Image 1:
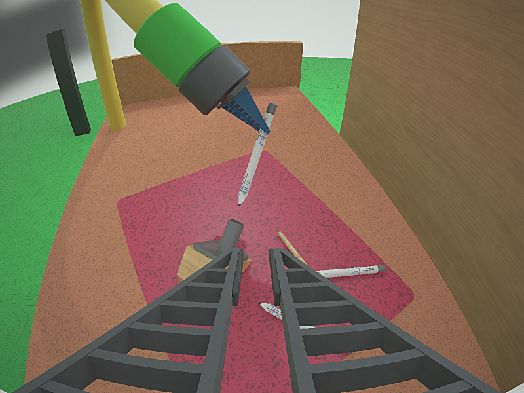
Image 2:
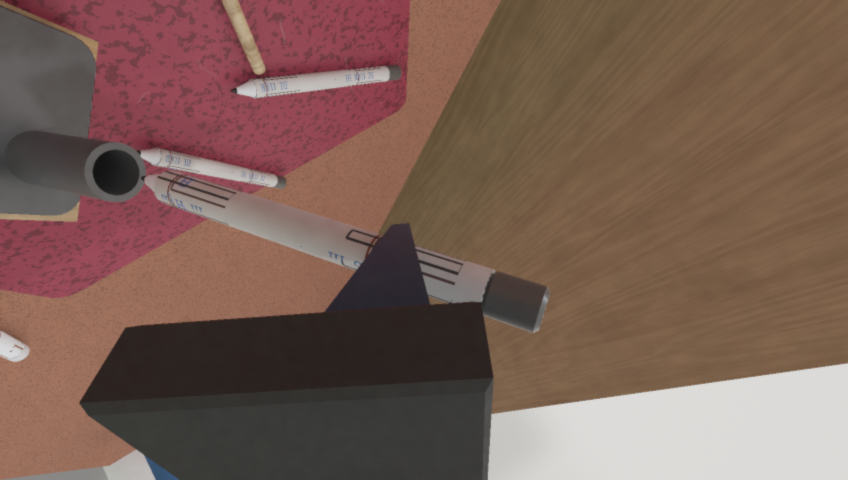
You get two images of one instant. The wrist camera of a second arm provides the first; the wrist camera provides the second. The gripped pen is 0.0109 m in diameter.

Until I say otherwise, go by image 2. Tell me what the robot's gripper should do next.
Tilt the gripped pen's tail end 6° toward the top of the picture, pivoting on its leading end. Shift the gripped pen 5 mm further from the camera. Then push it straight in.
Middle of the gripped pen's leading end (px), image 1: [239, 206]
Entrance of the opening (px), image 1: [236, 222]
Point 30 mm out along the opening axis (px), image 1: [245, 199]
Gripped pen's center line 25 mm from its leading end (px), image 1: [245, 187]
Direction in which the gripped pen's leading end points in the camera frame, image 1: [-0.32, 0.94, 0.16]
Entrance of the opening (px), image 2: [117, 172]
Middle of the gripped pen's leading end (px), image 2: [142, 177]
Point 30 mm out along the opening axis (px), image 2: [179, 183]
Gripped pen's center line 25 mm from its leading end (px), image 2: [196, 195]
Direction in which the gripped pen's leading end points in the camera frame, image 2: [-0.90, -0.27, 0.34]
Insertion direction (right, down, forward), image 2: [-0.93, -0.18, 0.33]
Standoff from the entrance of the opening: 19 mm
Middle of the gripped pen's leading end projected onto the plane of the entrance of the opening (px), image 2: [103, 170]
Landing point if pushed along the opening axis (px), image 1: [233, 220]
